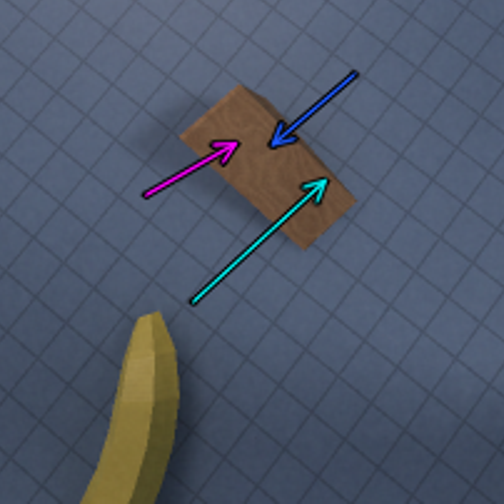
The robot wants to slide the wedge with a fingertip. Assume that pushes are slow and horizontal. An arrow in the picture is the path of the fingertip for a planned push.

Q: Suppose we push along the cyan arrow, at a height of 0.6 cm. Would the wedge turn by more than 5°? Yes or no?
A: Yes
